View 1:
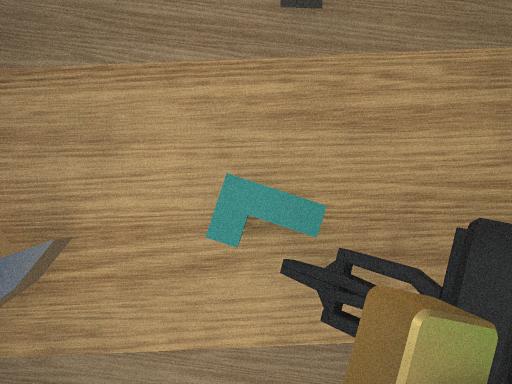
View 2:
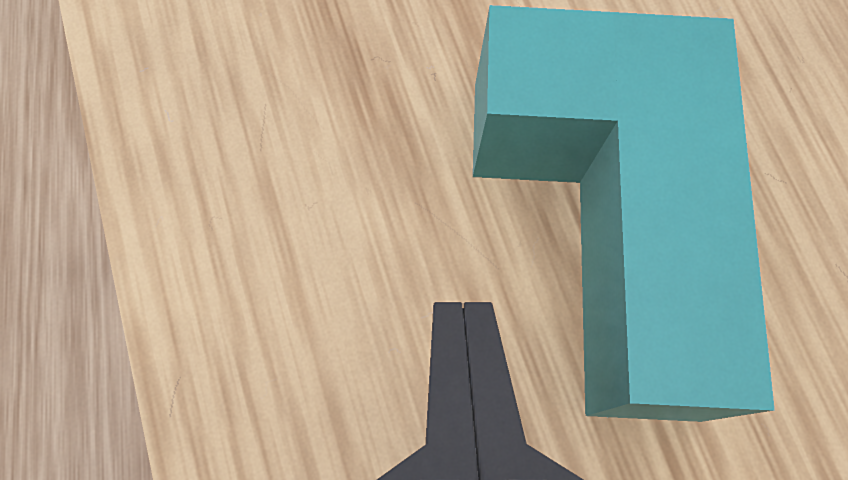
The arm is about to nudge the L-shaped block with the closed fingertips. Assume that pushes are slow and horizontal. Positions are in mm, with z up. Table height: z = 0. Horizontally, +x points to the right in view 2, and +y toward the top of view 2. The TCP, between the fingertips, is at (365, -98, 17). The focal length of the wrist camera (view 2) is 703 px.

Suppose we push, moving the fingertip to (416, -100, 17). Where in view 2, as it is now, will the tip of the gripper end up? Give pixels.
(740, 345)

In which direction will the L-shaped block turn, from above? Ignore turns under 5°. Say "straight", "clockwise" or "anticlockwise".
anticlockwise
